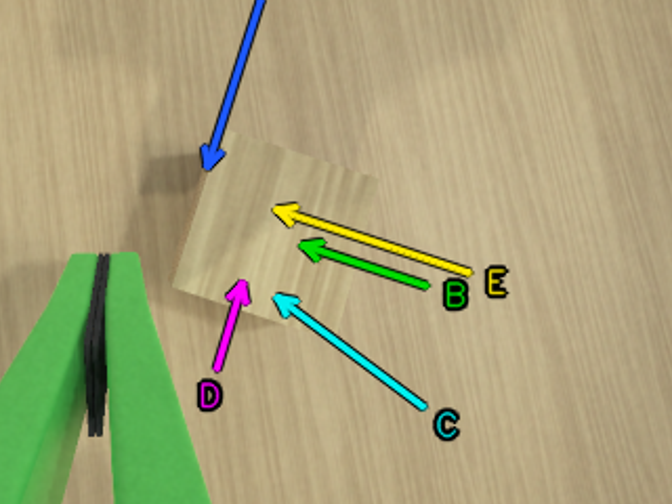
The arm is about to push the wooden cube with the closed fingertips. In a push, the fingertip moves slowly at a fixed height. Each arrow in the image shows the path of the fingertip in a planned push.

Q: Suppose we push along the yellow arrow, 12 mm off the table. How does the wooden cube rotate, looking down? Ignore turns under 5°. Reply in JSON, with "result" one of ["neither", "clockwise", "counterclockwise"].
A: {"result": "counterclockwise"}
